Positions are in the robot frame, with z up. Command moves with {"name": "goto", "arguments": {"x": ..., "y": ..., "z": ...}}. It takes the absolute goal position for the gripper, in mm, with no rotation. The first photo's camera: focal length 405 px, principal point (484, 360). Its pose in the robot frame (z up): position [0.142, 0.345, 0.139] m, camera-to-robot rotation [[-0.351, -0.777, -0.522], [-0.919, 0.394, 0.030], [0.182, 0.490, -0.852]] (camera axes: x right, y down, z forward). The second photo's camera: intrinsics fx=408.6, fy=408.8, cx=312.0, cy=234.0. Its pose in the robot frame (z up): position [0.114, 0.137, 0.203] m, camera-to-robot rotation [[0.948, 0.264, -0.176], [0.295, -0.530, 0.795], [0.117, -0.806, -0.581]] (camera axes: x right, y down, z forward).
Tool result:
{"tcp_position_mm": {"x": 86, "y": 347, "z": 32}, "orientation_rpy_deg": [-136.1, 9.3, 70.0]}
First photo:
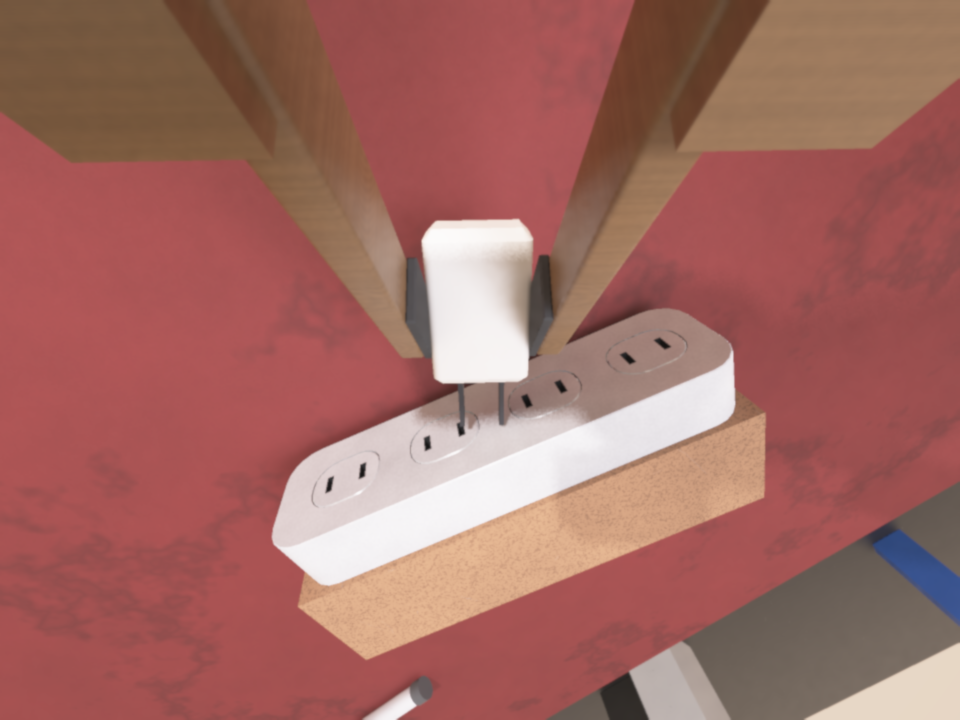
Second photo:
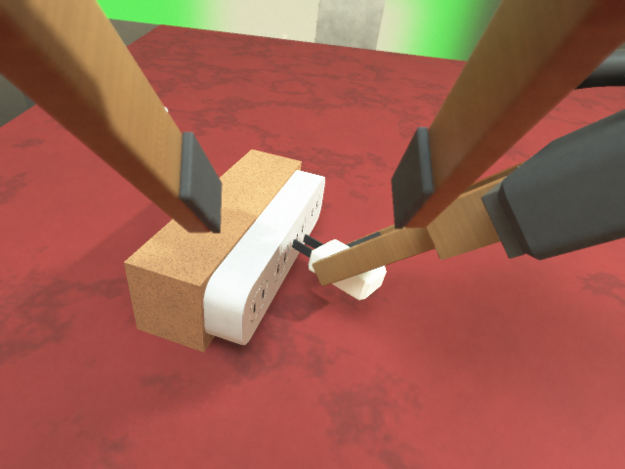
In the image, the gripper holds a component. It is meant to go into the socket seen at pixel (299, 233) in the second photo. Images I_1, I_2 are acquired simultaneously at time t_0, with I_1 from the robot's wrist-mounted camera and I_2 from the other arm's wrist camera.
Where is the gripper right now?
{"x": 86, "y": 347, "z": 32}

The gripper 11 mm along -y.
{"name": "goto", "arguments": {"x": 86, "y": 336, "z": 32}}

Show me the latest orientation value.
[-136.1, 9.3, 70.0]
